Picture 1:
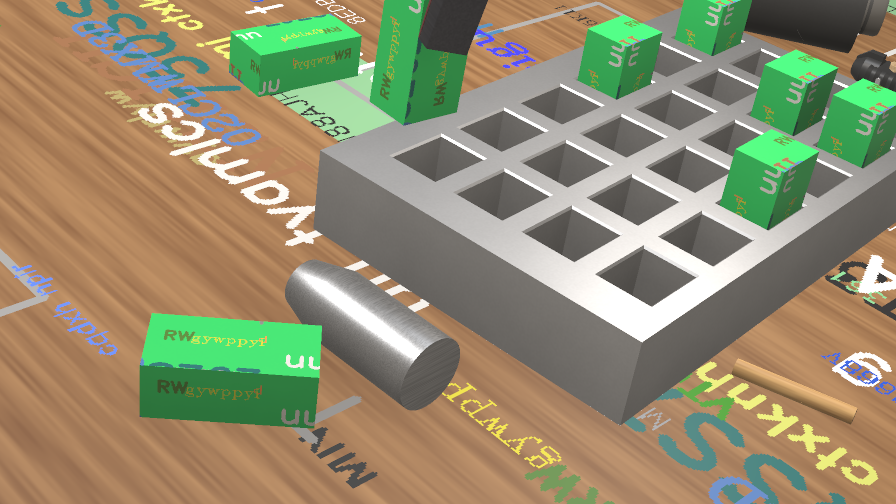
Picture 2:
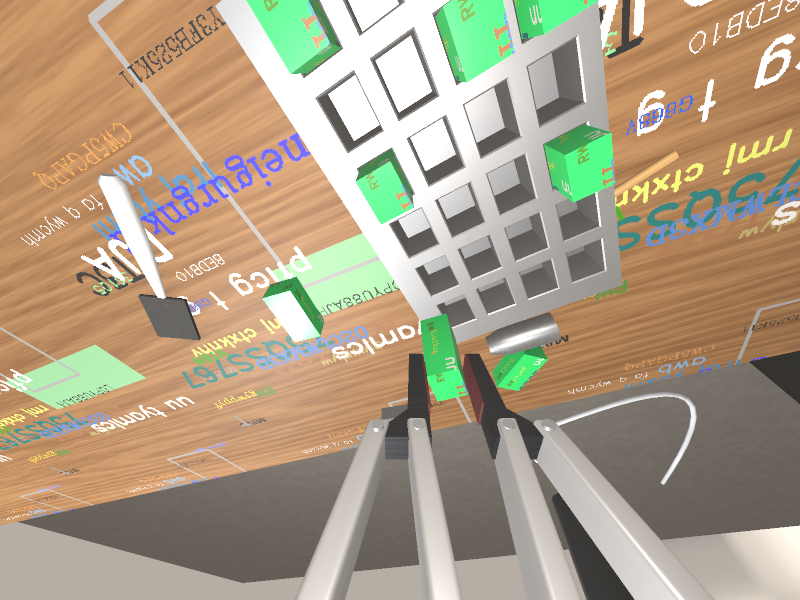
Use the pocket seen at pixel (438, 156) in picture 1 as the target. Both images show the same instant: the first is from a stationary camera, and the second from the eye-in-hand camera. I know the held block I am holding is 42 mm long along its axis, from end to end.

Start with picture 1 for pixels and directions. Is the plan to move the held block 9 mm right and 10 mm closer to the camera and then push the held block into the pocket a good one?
No. Turn the held block 7° counterclockwise, as seen from its tail end. Then make that move, and guide it straight in.
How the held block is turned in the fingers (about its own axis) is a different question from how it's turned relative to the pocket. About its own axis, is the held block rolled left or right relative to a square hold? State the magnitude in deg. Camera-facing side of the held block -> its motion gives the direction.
Right, 21°
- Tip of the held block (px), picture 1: (413, 106)
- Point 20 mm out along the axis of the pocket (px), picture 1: (447, 95)
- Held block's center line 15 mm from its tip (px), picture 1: (421, 60)
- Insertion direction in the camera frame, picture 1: [-0.13, 0.83, 0.55]
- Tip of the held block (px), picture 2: (438, 329)
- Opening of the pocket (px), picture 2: (457, 312)
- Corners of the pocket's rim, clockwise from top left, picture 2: (437, 305), (463, 295), (475, 319), (450, 328)
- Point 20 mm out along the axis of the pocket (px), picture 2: (462, 335)
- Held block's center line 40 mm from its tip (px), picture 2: (447, 383)
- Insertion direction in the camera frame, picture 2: [0.00, -0.62, 0.78]
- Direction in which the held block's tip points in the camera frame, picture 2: [0.00, -0.59, 0.81]
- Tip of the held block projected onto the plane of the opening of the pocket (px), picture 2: (436, 318)
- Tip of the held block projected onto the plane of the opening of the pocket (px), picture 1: (409, 137)
